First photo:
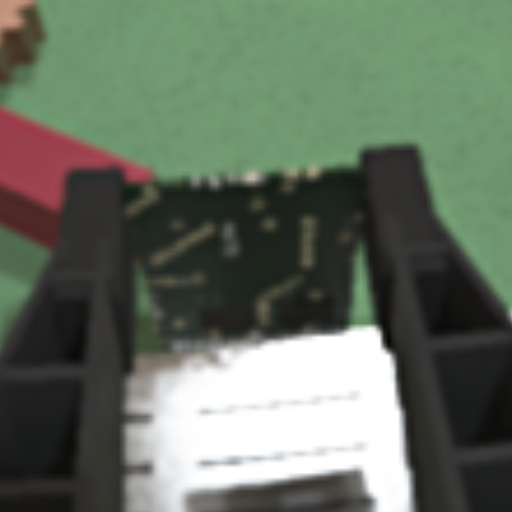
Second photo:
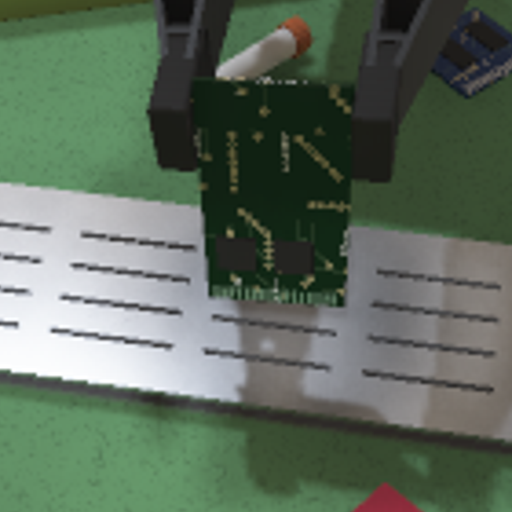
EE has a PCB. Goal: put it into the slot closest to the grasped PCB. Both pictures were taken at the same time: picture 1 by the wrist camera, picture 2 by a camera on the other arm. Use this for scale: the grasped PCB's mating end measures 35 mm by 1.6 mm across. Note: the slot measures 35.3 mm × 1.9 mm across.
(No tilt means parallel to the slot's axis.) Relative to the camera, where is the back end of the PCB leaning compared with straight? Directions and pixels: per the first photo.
Toward the camera

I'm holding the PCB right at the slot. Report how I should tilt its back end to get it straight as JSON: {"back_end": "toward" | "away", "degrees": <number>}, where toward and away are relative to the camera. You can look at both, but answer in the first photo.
{"back_end": "away", "degrees": 10}

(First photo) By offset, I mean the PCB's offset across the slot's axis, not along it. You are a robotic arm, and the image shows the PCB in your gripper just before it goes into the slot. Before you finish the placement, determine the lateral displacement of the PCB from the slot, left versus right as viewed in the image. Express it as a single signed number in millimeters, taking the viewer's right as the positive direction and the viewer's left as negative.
-2.2 mm

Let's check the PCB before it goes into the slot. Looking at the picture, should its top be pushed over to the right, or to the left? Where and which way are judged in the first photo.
Left

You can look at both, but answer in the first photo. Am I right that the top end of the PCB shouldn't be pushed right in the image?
Yes
